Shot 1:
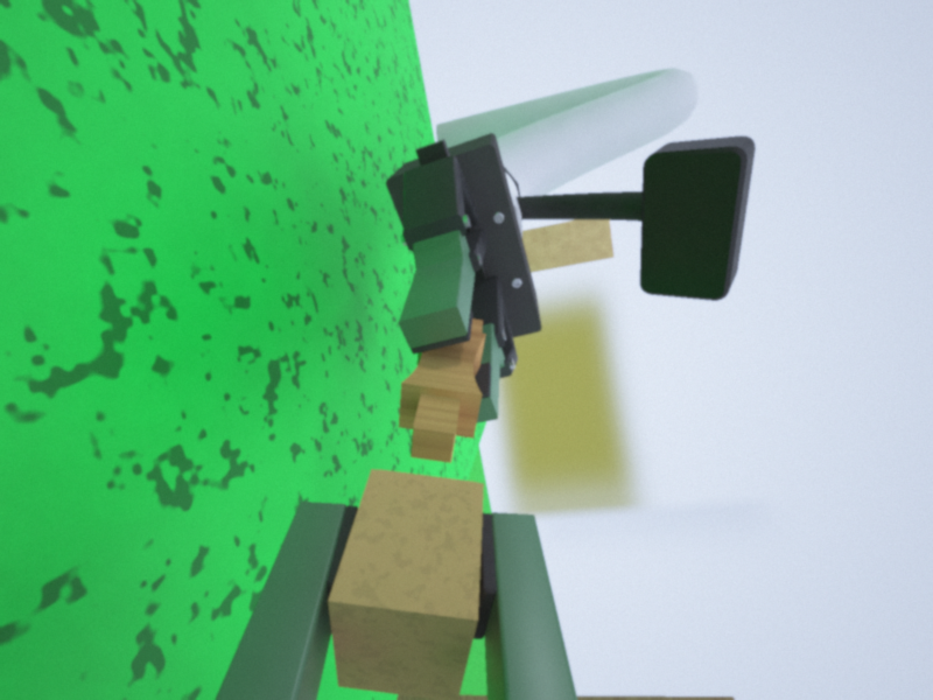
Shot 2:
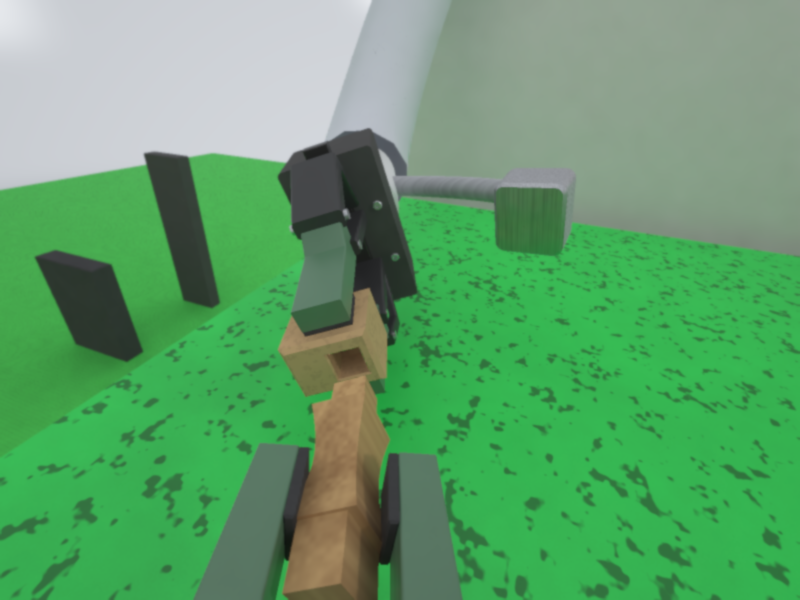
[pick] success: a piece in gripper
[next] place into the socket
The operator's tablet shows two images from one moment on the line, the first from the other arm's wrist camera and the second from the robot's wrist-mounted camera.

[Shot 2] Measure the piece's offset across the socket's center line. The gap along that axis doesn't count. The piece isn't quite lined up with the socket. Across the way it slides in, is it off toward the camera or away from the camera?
toward
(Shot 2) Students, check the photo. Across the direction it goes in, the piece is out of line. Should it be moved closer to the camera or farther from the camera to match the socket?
Farther
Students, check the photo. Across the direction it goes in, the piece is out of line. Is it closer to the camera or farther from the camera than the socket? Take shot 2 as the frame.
Closer
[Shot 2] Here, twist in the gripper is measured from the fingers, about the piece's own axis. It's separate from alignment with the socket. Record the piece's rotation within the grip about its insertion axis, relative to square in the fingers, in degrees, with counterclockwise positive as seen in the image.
+25°
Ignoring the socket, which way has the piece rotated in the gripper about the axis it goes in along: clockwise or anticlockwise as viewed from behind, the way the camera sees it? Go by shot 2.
anticlockwise
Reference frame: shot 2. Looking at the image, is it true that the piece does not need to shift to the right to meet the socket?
Yes
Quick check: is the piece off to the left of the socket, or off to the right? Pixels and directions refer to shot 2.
It's off to the right.
